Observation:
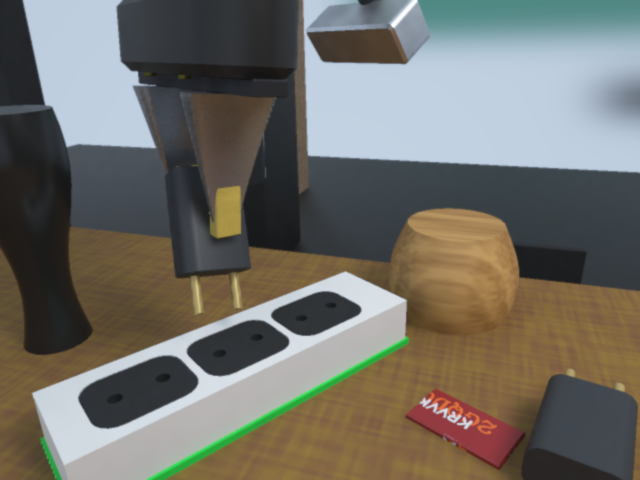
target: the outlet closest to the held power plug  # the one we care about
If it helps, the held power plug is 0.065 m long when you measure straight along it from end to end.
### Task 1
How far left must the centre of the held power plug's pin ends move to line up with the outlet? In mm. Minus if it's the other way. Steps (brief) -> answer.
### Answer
Tip at x=218, y=311, outlet at x=238, y=345
Gap along the axis ≈ 12.7 mm
Pushed straight in, it lands at x=221, y=336
Its miss has a component of 16.0 px left
Scale that way ≈ 2.27 px/mm
Offset = 16.0 / 2.27 = 7.0 mm
Final answer: -7.0
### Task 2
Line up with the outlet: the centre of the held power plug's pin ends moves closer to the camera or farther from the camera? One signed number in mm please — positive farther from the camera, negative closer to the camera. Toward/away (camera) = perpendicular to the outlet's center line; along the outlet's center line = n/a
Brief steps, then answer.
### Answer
Tip at x=218, y=311, outlet at x=238, y=345
Gap along the axis ≈ 12.7 mm
Pushed straight in, it lands at x=221, y=336
Its miss has a component of 11.0 px farther from the camera
Scale that way ≈ 1.21 px/mm
Offset = 11.0 / 1.21 = 9.1 mm
Final answer: -9.1
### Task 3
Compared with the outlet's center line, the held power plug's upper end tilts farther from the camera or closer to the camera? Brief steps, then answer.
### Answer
If it were straight, the held power plug would be seen about 61° from end-on
It's seen about 92° from end-on
Its upper end leans 92 - 61 = 31° farther from the camera, so its tip points closer to the camera
Final answer: Farther
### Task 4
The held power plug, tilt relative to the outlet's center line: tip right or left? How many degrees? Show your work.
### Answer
Tip at x=218, y=311
50 mm back along its center line: x=205, y=203
If it were straight, that would be at x=207, y=205
The difference has a component of 2.7 px left
At about 2.35 px/mm, that's 2.7 / 2.35 = 1.1 mm
Its upper end leans asin(1.1 / 50) = 1° that way, so its tip points right
Final answer: 1° right
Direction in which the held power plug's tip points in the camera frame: [0.15, 0.98, -0.15]
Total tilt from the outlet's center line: 31°
